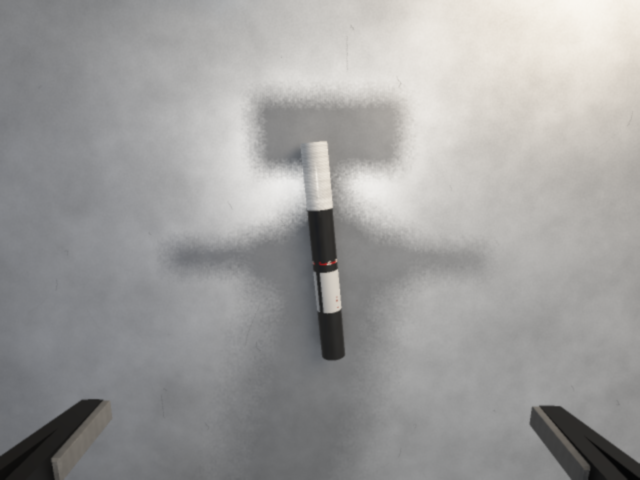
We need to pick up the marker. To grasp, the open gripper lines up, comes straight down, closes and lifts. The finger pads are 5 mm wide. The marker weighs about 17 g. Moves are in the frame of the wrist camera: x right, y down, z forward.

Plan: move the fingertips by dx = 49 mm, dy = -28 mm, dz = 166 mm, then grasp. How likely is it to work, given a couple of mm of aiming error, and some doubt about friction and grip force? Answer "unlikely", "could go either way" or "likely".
unlikely

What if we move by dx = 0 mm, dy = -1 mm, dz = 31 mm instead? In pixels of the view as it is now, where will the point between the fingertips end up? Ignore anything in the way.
(320, 362)
